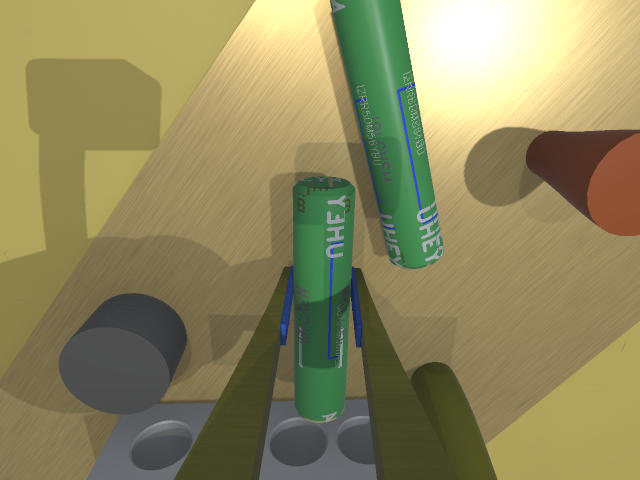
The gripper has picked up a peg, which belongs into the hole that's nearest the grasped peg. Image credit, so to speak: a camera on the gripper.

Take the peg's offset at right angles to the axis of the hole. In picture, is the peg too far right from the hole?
Yes

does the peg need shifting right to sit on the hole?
no

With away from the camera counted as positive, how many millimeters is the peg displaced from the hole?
4 mm
